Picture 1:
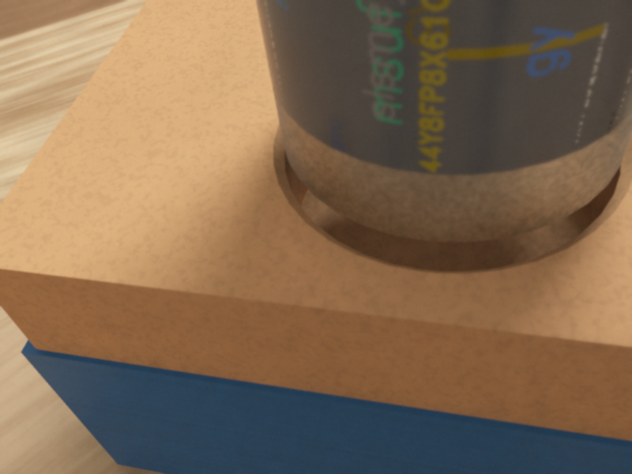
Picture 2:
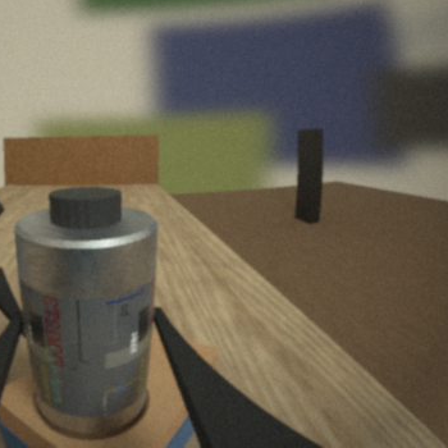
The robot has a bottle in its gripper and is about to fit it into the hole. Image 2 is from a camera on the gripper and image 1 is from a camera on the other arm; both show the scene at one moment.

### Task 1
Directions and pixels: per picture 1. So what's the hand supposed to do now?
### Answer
It's lined up and straight, so push it straight in.
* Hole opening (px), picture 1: x=446, y=134
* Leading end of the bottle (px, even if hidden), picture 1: x=447, y=123
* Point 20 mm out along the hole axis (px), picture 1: x=450, y=44
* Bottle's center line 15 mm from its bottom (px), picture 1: x=451, y=55
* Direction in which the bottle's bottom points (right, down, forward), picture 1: [0.11, 0.65, 0.75]
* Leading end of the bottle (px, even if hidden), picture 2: x=90, y=394
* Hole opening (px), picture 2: x=90, y=396
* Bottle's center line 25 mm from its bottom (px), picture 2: x=89, y=366
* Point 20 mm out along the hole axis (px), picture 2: x=90, y=375
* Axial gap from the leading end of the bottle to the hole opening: 2.8 mm
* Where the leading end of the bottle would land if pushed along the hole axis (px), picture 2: x=90, y=397
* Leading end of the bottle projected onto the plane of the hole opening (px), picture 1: x=446, y=134
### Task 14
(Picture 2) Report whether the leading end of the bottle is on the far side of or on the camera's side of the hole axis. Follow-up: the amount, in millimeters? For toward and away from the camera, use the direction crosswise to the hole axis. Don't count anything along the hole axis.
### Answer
0.1 mm to the camera's side
